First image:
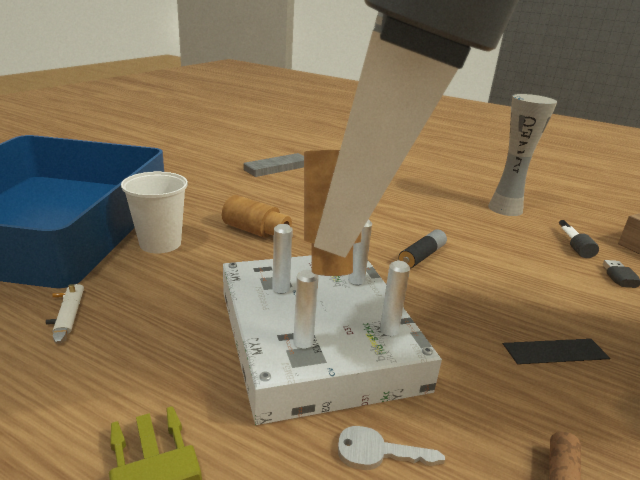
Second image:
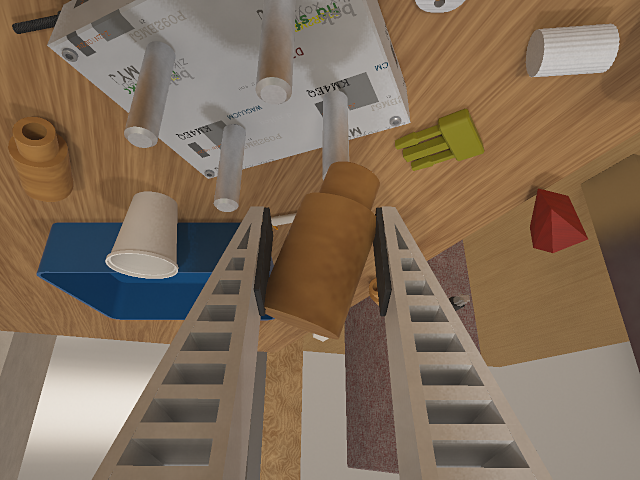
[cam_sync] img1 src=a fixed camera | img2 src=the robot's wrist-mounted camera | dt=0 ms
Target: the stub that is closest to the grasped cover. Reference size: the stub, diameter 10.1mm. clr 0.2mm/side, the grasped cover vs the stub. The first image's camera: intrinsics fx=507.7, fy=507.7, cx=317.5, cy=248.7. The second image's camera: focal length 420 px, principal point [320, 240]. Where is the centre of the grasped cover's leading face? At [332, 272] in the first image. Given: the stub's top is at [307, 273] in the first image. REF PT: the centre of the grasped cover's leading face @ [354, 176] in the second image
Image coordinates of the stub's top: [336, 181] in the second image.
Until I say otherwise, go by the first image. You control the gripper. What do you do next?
Tilt the grasped cover's rear end 4° right and 21° toward the camera, pivoting on its leading end. Shift the grasped cover 11 mm left and 7 mm away from the camera. Then push it straight on.
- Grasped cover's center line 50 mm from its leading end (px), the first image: [333, 157]
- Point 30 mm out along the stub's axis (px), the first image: [311, 214]
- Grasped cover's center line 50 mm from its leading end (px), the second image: [300, 315]
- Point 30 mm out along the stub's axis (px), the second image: [337, 255]
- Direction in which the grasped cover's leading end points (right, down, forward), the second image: [0.35, -0.88, 0.31]
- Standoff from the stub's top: 6 mm
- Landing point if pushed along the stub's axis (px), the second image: [353, 162]
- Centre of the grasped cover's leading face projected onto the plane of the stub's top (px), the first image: [331, 283]
